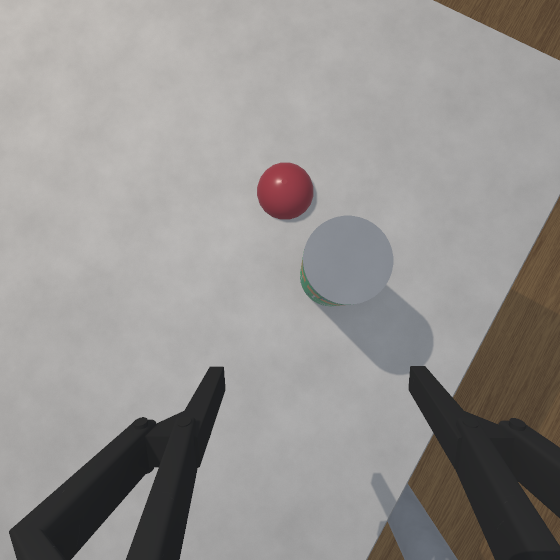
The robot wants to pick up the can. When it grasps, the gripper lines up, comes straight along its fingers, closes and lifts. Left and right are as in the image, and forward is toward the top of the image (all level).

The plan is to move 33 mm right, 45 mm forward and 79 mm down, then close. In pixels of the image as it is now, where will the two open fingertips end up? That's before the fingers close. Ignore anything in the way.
[294, 291] and [416, 289]

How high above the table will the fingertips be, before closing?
131 mm

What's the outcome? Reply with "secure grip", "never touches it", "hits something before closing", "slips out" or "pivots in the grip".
never touches it
